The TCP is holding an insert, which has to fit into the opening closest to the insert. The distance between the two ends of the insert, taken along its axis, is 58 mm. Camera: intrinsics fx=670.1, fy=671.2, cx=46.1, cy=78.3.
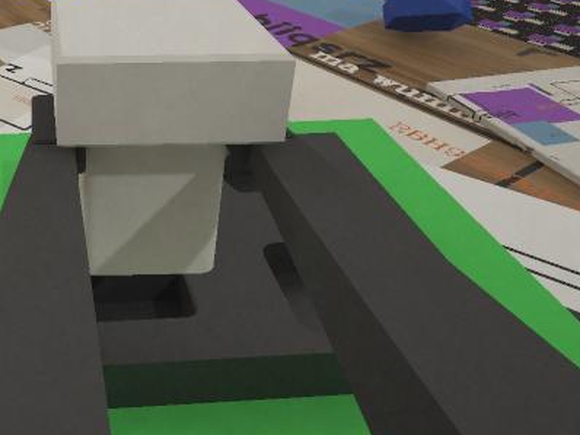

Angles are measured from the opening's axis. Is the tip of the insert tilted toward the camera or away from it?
toward

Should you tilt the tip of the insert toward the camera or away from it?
away

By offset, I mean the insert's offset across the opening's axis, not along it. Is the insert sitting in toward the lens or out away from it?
in

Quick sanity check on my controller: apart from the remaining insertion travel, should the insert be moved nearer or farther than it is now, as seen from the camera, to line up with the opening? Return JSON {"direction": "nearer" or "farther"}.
{"direction": "farther"}

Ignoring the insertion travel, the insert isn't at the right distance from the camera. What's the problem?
It's too close to the camera.

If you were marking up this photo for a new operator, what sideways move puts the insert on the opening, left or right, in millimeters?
Left, 1.7 mm

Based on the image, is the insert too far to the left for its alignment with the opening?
No

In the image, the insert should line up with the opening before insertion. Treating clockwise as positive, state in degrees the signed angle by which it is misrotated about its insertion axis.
+2°

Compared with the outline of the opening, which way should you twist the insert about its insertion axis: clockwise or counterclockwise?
Twist it counterclockwise.

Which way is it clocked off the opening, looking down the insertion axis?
Clockwise
